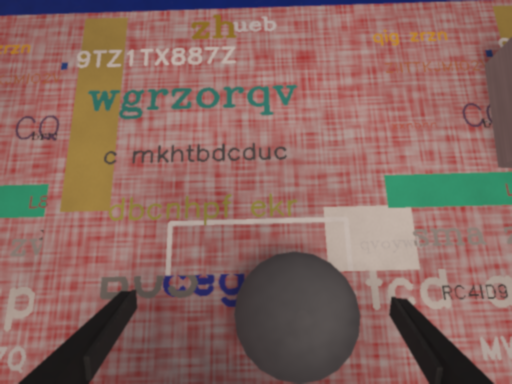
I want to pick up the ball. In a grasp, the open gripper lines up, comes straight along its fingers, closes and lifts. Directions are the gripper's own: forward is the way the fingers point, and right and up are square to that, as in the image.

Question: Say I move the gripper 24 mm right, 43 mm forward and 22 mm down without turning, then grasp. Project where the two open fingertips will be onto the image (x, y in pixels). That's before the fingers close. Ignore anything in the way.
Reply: [221, 293] and [406, 298]

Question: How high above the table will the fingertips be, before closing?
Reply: 20 mm

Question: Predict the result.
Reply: It's held firmly, and lifts cleanly.
